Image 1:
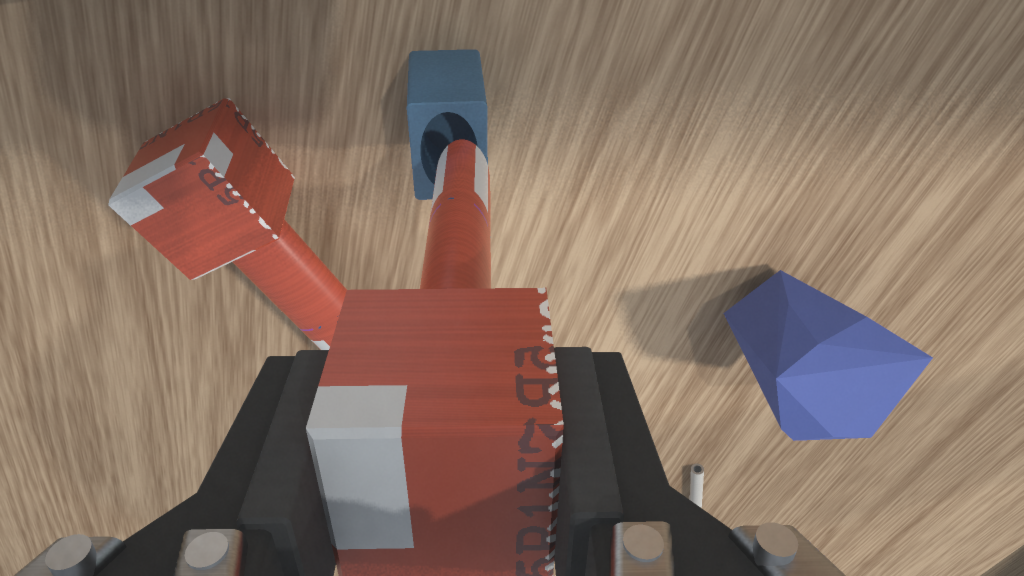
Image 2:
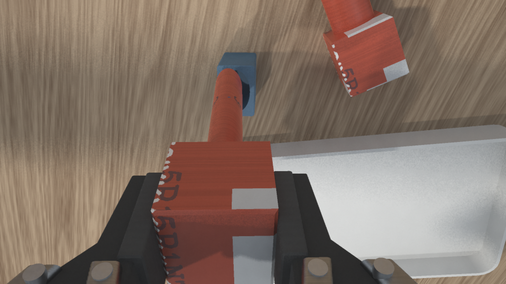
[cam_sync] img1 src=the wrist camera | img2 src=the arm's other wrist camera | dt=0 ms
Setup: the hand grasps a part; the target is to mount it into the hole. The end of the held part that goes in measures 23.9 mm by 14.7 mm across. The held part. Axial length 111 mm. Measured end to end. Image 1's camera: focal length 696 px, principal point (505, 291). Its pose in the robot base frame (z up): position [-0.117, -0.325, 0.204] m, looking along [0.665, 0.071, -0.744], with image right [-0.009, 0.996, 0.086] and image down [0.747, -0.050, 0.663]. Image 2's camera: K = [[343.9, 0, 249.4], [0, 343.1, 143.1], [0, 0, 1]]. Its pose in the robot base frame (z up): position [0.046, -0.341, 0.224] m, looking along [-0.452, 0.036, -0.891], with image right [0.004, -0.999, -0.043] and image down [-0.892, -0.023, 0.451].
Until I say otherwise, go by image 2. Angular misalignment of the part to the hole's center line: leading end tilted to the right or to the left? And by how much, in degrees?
6° left
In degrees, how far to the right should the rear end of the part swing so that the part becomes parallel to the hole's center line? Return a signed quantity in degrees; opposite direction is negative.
-6
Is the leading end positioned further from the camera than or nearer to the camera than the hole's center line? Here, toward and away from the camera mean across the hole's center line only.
Nearer
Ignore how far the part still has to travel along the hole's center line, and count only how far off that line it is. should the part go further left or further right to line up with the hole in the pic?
further right
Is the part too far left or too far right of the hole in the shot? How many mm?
Left, 4.5 mm
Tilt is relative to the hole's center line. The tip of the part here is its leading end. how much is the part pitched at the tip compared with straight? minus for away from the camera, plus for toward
+6°
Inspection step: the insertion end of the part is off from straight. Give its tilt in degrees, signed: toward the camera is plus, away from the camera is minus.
6°
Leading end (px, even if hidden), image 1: (463, 179)
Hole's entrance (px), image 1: (449, 153)
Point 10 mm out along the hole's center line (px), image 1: (450, 173)
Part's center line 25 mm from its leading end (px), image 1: (460, 224)
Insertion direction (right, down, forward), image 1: [-0.09, -0.66, 0.74]
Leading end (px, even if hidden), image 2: (228, 88)
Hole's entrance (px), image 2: (236, 91)
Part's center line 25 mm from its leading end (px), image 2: (227, 109)
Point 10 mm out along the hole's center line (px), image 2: (234, 97)
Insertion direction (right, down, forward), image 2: [0.04, -0.45, 0.89]
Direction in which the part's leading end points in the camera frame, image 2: [-0.02, -0.56, 0.83]
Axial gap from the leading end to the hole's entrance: 6.9 mm
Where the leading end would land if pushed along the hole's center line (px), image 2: (230, 84)
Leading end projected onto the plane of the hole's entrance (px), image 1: (462, 166)
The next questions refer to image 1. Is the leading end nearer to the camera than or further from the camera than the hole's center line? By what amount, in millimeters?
4.3 mm further
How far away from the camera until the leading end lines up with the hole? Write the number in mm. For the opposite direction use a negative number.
-4.3
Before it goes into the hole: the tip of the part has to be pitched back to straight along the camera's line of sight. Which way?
Toward the lens
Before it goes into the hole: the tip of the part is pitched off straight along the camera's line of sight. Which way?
Away from the lens
